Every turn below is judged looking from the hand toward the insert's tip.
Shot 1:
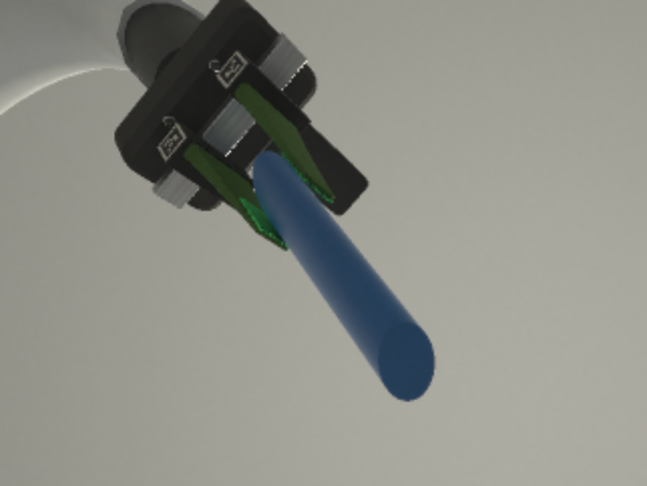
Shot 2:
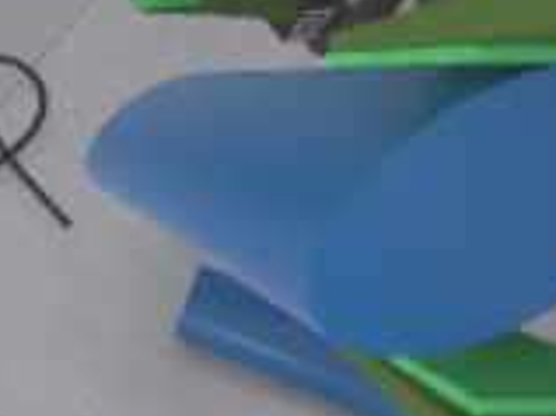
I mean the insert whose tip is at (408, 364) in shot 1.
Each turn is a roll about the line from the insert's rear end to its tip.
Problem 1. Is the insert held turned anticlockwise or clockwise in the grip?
anticlockwise
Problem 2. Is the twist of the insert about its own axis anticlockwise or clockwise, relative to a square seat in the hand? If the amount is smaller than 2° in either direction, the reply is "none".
anticlockwise
